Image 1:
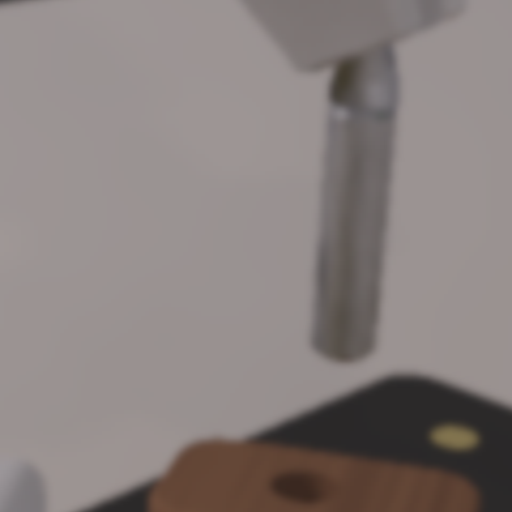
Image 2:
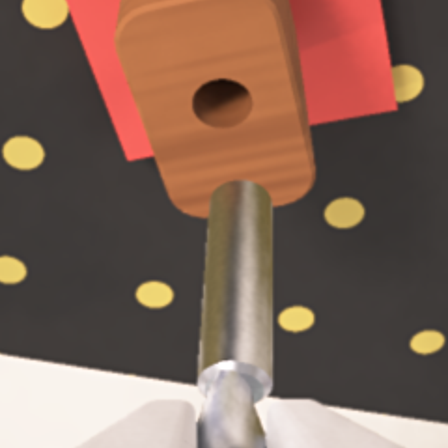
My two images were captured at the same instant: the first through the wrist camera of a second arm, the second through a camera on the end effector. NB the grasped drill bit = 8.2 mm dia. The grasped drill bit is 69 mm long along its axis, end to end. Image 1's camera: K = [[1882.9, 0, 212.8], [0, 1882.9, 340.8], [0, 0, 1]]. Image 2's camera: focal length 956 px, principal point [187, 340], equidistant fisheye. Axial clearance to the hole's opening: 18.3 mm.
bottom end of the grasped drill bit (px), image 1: [342, 350]
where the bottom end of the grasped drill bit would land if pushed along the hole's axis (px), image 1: [331, 485]
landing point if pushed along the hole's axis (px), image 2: [237, 119]
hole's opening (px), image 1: [304, 486]
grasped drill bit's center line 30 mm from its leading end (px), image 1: [361, 114]
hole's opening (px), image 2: [222, 103]
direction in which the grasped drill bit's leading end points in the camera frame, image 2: [0.06, -0.76, 0.64]
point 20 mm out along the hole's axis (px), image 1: [315, 338]

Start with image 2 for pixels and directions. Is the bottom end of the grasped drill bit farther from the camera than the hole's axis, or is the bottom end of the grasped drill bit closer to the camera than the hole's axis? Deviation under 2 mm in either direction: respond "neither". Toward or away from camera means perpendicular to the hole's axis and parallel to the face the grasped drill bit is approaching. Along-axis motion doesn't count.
farther

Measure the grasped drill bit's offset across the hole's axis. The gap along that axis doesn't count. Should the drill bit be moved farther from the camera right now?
No
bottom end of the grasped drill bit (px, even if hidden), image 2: [240, 199]

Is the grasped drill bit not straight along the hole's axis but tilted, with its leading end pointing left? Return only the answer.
no

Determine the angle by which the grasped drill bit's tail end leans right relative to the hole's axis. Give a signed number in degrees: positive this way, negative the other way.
-2
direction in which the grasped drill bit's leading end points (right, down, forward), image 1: [-0.04, 0.90, 0.43]
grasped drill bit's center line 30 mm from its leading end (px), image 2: [234, 381]
